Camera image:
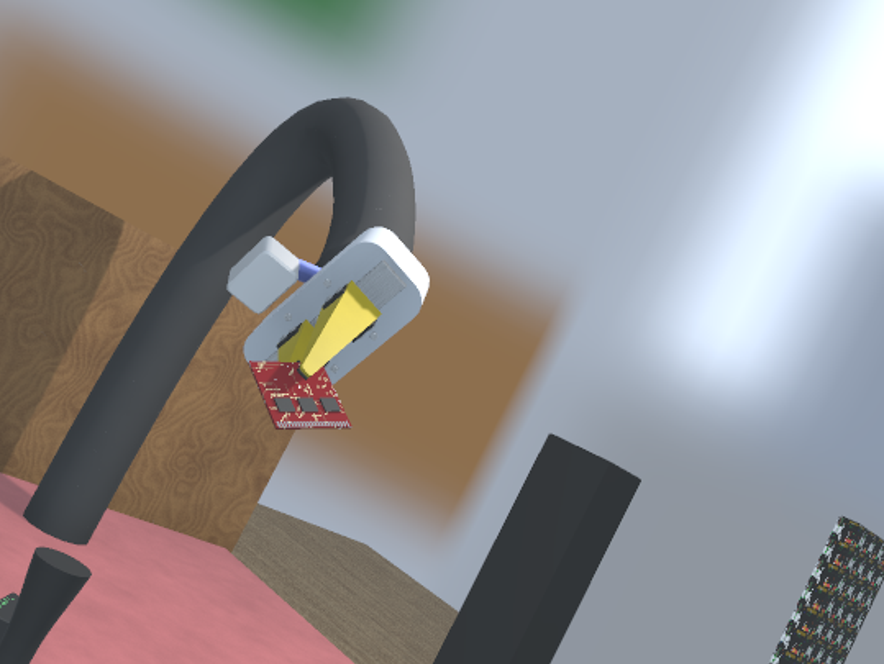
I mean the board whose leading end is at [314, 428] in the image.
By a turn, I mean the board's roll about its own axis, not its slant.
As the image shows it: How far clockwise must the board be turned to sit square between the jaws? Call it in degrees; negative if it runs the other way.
25

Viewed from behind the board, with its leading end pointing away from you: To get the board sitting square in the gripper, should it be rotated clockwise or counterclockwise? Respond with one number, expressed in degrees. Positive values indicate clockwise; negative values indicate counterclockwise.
-25

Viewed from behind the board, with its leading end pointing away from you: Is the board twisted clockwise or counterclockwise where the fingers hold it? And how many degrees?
Clockwise, 25°
